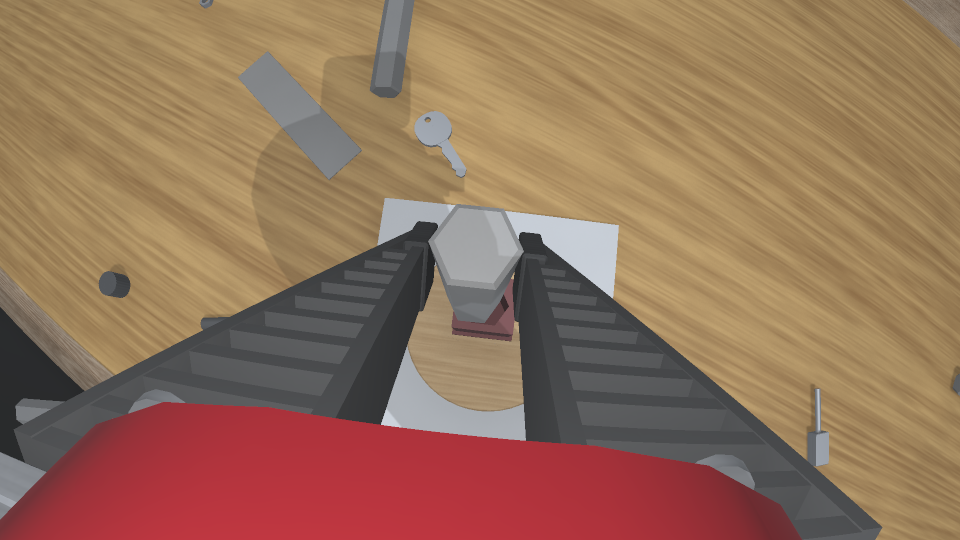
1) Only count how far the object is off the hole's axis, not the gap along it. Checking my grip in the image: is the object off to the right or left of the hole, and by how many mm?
Left, 4.9 mm
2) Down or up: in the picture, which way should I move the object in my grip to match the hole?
up
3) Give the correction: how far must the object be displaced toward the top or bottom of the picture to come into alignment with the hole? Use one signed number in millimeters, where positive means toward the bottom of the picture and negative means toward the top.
-0.8 mm
